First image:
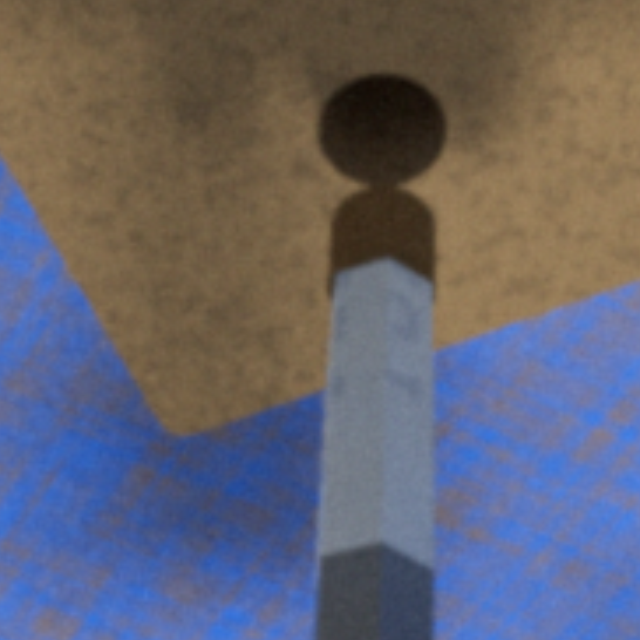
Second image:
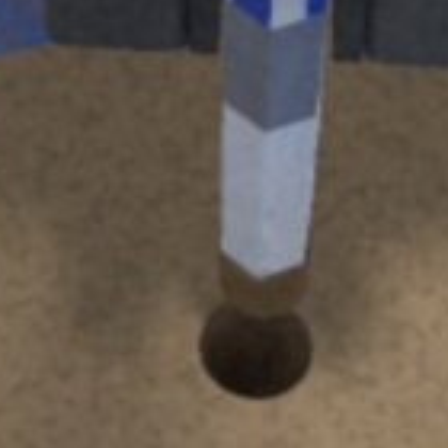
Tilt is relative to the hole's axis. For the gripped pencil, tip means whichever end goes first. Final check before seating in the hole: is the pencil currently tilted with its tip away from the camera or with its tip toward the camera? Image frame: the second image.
It is tilted with its tip 8° away from the camera.
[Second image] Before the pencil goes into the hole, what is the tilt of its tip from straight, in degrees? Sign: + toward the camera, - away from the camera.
-8°
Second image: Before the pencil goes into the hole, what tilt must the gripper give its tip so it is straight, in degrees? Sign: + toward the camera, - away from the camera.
+8°
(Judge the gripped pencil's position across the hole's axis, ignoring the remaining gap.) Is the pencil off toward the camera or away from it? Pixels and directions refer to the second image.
toward
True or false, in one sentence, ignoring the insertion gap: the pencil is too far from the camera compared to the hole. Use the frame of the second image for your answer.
False, it is not too far from the camera.
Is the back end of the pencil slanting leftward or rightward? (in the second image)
It slants leftward.
